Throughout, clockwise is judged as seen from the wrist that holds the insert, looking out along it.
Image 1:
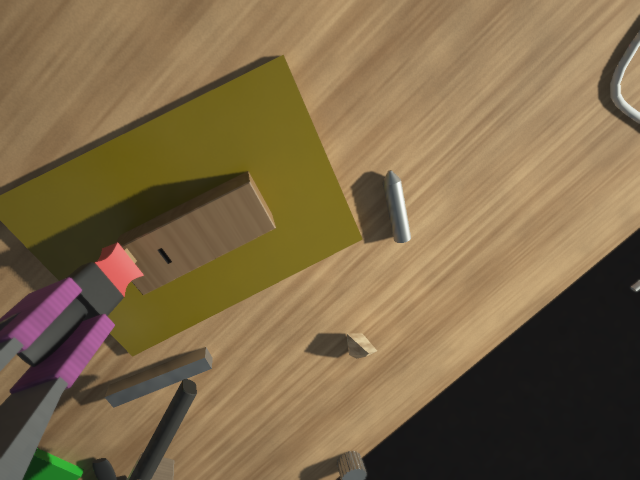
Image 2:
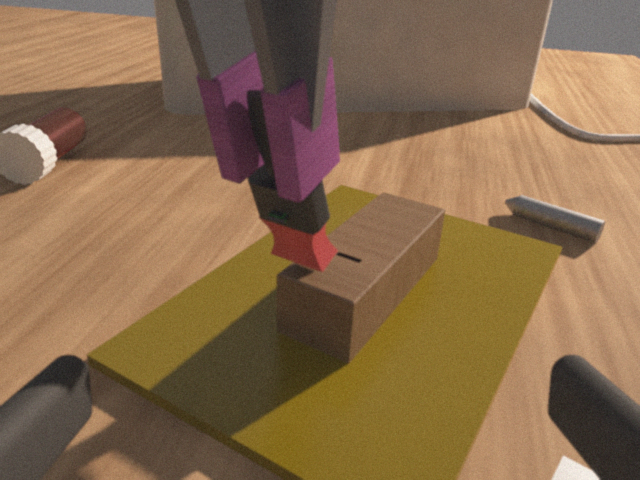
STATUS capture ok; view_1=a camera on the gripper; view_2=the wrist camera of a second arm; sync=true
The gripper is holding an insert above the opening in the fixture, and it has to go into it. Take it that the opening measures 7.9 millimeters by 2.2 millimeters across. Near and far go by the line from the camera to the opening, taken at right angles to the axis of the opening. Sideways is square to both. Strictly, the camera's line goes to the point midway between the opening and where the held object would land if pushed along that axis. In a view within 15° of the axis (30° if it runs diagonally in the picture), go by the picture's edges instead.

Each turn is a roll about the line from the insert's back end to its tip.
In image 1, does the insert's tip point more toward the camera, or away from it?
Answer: Away
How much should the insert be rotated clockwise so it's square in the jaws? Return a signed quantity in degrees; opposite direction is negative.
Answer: +0.2
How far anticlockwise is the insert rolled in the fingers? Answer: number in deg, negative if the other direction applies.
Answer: +0.2
